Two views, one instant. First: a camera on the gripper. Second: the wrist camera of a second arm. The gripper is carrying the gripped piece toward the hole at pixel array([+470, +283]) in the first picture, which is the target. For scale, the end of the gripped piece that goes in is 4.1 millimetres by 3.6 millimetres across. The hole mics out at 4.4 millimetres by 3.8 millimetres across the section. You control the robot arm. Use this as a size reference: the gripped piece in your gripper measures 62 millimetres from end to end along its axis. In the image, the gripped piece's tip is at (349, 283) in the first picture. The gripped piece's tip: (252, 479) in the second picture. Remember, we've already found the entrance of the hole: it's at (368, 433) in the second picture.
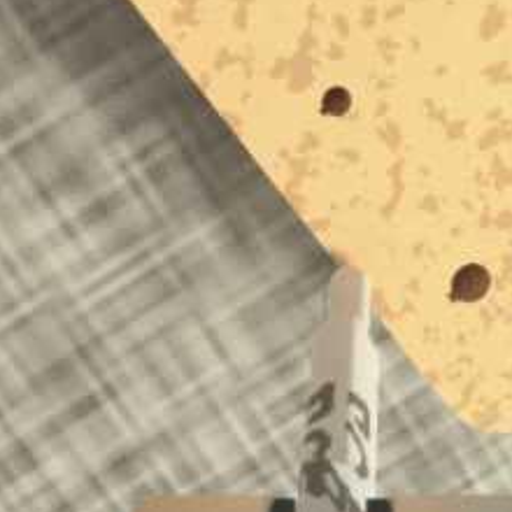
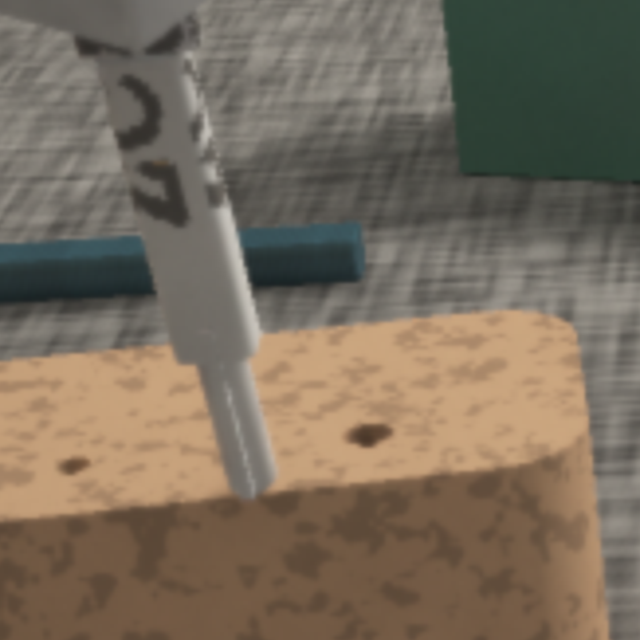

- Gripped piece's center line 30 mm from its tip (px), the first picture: (339, 454)
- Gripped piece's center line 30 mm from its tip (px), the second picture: (161, 127)
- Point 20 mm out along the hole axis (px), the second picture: (336, 177)
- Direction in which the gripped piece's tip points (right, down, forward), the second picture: [0.08, 0.80, 0.59]
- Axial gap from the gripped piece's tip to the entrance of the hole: 1 mm
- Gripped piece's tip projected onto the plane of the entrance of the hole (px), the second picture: (254, 494)
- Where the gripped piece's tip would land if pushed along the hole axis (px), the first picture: (346, 278)
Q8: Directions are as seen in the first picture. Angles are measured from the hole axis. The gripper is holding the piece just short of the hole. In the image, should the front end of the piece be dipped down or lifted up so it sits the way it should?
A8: down
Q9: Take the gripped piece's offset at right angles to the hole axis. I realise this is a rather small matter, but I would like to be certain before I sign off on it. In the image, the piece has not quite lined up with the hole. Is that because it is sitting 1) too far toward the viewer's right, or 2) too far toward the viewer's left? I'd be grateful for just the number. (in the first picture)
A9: 2
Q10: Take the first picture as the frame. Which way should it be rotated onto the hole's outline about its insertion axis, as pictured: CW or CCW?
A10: CCW
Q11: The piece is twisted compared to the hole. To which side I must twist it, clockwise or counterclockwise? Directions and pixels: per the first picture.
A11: Counterclockwise
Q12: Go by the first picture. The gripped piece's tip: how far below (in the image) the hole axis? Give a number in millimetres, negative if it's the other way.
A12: -1
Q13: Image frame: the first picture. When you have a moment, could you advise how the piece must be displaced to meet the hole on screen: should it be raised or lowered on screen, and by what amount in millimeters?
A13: Lowered, 1 mm
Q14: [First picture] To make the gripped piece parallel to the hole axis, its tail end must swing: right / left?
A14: Right
